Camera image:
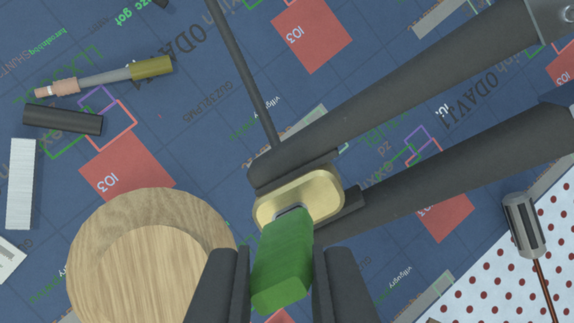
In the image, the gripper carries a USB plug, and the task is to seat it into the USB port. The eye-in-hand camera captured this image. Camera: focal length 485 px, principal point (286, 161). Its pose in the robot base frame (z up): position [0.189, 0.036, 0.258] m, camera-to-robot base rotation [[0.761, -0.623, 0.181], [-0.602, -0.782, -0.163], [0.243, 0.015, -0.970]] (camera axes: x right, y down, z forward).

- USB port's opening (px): (289, 215)
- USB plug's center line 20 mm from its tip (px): (285, 244)
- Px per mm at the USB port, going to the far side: 3.3
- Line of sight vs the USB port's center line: 20°

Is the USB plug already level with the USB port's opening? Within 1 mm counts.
Yes
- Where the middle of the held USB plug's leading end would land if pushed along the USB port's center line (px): (289, 214)
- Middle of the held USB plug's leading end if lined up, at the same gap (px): (289, 216)

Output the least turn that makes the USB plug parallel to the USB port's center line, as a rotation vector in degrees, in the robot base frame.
[0, 0, 0]

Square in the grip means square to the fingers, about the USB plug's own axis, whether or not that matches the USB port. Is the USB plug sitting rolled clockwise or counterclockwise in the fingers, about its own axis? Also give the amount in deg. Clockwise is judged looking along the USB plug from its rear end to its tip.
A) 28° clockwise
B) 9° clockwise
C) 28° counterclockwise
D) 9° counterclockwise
C

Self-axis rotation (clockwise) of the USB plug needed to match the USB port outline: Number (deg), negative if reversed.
0
